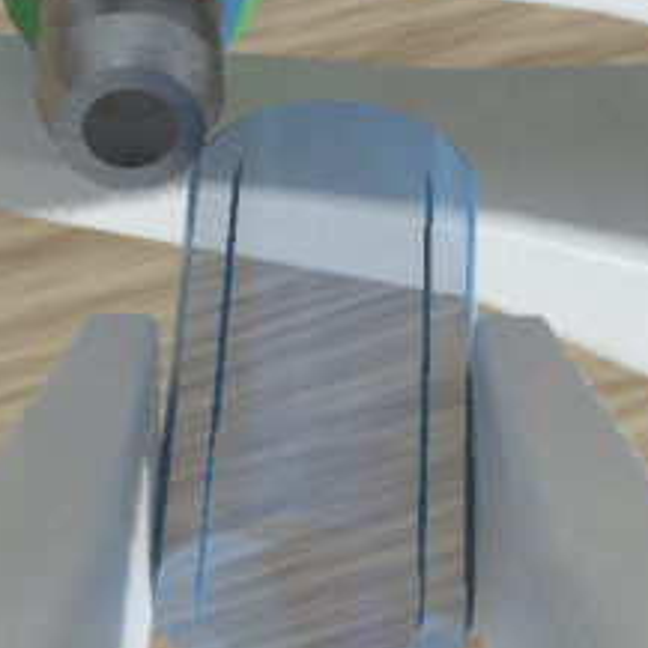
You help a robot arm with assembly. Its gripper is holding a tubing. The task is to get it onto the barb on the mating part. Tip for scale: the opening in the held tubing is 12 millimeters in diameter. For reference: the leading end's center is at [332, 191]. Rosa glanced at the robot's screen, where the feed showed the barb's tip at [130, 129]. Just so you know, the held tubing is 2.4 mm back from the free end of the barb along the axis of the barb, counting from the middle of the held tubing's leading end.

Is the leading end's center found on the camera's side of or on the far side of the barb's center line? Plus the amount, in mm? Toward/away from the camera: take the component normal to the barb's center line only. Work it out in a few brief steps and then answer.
Leading end at [332, 191], barb at [130, 129]
Gap along the axis ≈ 2.4 mm
Pushed straight on, it lands at [329, 168]
Its miss has a component of 50.7 px away from the camera
Scale that way ≈ 13.5 px/mm
Offset = 50.7 / 13.5 = 3.8 mm
=> 3.8 mm to the far side
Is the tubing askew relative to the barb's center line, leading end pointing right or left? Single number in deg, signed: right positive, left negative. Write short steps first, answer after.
Leading end at [332, 191]
20 mm back along its center line: [317, 473]
If it were straight, that would be at [356, 413]
The difference has a component of 40.8 px left
At about 18.45 px/mm, that's 40.8 / 18.45 = 2.2 mm
Its tail end leans asin(2.2 / 20) = 6° that way, so its leading end points right
=> +6
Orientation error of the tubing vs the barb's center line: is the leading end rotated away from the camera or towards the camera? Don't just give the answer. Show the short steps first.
Leading end at [332, 191]
20 mm back along its center line: [317, 473]
If it were straight, that would be at [356, 413]
The difference has a component of 66.6 px away from the camera
At about 13.85 px/mm, that's 66.6 / 13.85 = 4.8 mm
Its tail end leans asin(4.8 / 20) = 14° that way, so its leading end points towards the camera
=> towards
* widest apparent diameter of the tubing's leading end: 286 px
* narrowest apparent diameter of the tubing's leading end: 181 px
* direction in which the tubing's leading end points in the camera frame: [0.05, -0.74, 0.67]
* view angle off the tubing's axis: 51 deg
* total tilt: 15 deg
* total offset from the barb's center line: 12.5 mm
